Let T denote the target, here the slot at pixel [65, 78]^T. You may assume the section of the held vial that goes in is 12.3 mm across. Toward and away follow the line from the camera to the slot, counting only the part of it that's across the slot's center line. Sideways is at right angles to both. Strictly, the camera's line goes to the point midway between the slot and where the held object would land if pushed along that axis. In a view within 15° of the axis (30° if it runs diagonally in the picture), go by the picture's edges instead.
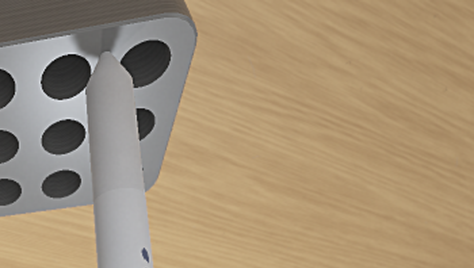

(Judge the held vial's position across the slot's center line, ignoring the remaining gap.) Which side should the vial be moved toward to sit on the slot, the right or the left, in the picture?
left
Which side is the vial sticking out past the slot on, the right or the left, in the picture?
right
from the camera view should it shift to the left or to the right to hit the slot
to the left
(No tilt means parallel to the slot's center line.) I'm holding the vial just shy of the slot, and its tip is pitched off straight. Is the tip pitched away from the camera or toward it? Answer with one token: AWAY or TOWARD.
TOWARD
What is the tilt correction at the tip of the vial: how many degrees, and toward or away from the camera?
7° away from the camera
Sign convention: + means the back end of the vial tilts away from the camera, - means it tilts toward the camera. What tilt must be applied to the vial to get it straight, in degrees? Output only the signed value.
-7
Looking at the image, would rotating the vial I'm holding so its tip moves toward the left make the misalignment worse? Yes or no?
No
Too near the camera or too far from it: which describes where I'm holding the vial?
Too near the camera.
